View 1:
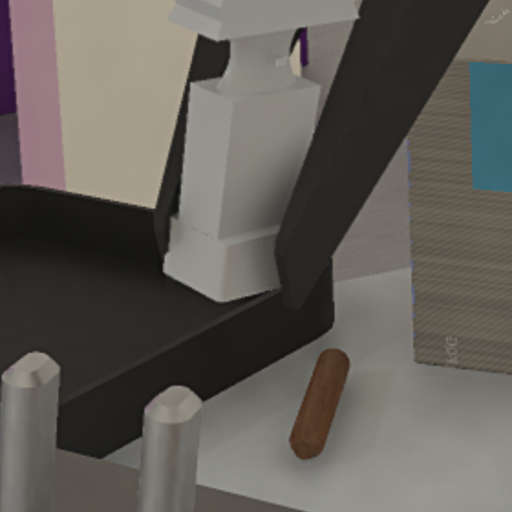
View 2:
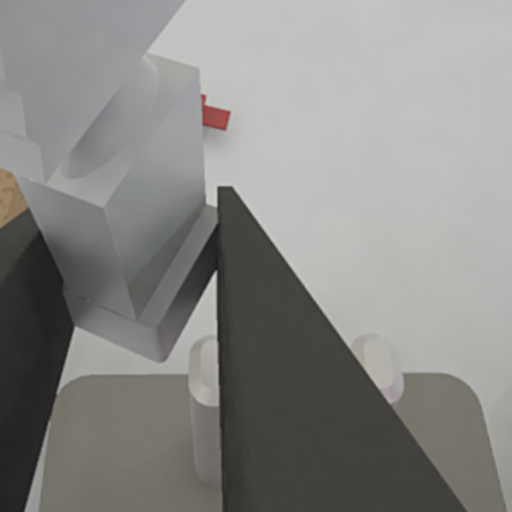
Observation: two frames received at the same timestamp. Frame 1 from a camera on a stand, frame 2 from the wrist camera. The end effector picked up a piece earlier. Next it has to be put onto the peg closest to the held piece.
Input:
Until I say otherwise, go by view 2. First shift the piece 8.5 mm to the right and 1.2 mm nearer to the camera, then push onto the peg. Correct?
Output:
No. Tilt the piece's back end 2 degrees to the right, pivoting on its leading end. Turn it 26 degrees anticlockwise, as seen from its back end. Then make that move, and guide it straight on.
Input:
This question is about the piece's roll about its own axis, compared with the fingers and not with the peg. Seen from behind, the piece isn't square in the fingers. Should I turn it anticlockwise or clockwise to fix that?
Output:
anticlockwise
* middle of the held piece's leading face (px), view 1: [231, 277]
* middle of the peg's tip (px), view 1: [174, 396]
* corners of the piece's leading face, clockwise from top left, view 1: [160, 272], [242, 251], [302, 282], [220, 304]
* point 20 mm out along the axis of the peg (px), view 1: [182, 285]
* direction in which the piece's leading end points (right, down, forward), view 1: [-0.11, 0.95, 0.28]
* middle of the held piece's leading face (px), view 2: [149, 287]
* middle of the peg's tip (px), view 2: [213, 364]
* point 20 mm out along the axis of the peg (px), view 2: [213, 303]
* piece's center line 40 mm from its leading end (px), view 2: [99, 67]
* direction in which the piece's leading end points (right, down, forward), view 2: [0.06, 0.60, 0.80]
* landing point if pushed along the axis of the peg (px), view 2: [160, 361]
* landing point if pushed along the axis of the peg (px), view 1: [220, 408]
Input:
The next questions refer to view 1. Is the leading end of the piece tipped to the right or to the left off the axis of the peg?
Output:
left
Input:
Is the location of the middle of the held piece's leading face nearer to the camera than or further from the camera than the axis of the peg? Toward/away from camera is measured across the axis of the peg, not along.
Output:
nearer
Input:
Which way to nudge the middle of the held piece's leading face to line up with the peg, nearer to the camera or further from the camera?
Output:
further
